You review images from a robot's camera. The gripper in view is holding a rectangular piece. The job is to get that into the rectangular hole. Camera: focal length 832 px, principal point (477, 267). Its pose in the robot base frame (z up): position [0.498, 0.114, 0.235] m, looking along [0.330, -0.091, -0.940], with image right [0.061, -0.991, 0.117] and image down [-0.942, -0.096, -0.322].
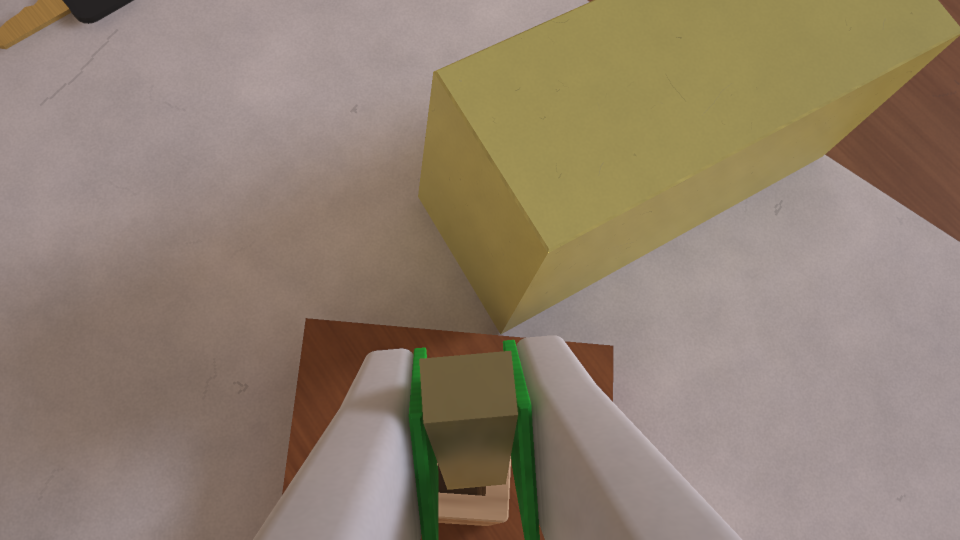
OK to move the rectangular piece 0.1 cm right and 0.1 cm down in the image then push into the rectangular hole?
No. That move goes the wrong way. Swing the rectangular piece's rear end 7° right and 3° down in the image, pivoting on its tip. Twist it 8° clockwise, as seen from its rear end. Shift the rectangular piece 0.1 cm right and 0.1 cm up in the image. Then guide it straight in.
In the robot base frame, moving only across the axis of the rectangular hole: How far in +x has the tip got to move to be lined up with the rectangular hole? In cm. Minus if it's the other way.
0.1
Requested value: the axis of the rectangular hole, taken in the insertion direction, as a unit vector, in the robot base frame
[0.00, 0.00, -1.00]
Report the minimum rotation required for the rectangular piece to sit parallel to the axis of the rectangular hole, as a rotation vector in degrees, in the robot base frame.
[7, -2, 0]
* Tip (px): (474, 466)
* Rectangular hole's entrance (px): (462, 476)
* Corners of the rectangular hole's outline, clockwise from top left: (438, 456), (487, 460), (485, 496), (436, 492)
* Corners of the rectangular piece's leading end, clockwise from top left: (444, 448), (501, 443), (505, 484), (447, 489)
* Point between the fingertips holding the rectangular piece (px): (469, 407)
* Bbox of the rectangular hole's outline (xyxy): [436, 456, 487, 496]
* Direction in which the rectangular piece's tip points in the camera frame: [0.01, 0.37, 0.93]
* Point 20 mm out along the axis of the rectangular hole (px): (471, 468)
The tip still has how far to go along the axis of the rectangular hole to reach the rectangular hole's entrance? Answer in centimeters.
Can't tell exactly when looking along the axis: probably 2.7 to 4.8 cm. A look from the side would help.
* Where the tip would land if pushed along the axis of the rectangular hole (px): (458, 479)
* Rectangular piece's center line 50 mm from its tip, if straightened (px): (514, 432)
